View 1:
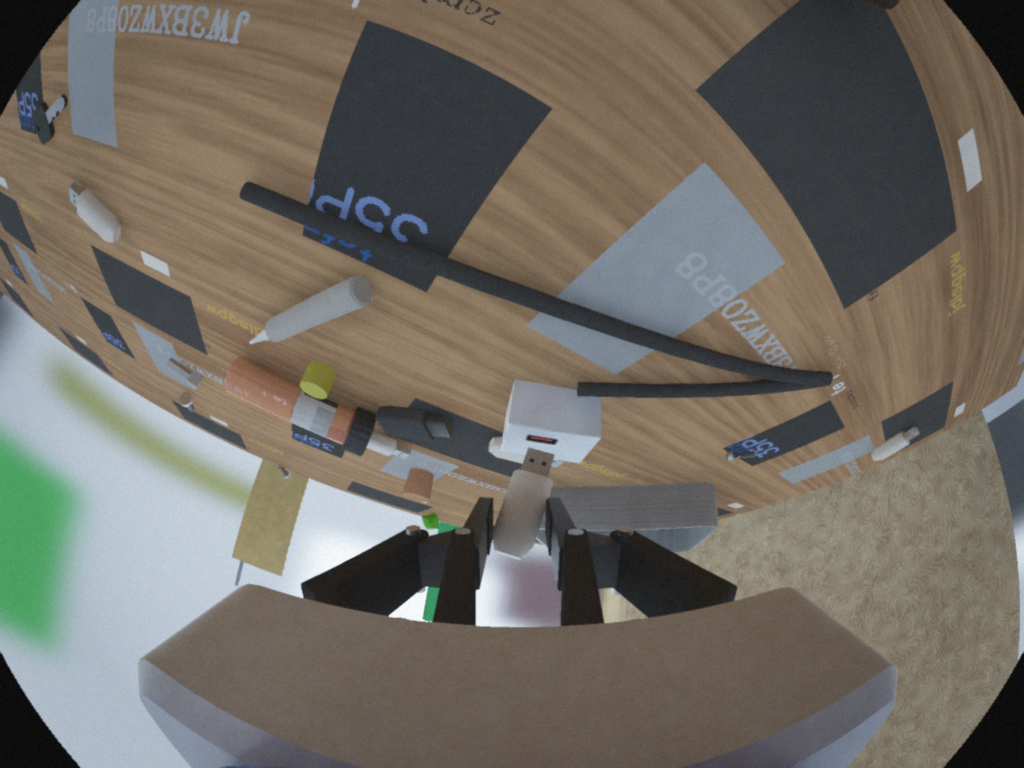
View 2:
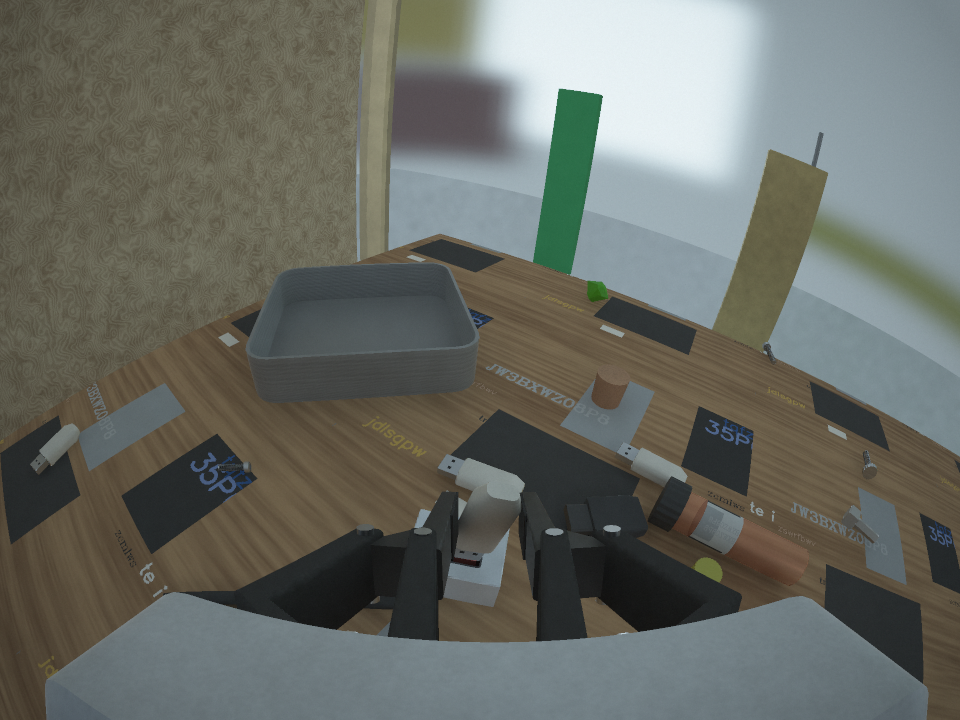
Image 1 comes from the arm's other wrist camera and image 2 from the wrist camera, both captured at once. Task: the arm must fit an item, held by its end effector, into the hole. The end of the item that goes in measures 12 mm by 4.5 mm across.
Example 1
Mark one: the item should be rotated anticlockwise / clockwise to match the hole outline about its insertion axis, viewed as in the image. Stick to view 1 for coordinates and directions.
clockwise

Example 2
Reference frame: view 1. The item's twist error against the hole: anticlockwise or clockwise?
The twist error is anticlockwise.

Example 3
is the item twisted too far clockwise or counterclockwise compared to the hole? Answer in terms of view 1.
counterclockwise

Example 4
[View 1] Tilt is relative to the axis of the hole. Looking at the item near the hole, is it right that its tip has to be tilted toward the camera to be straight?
Yes

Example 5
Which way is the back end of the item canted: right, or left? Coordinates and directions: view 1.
It's canted left.

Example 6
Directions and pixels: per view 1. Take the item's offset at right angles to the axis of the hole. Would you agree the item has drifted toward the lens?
Yes

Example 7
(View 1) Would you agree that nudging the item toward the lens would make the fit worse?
Yes

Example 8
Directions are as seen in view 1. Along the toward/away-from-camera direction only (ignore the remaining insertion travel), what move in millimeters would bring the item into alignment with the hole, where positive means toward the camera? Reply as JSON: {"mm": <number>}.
{"mm": -1.7}
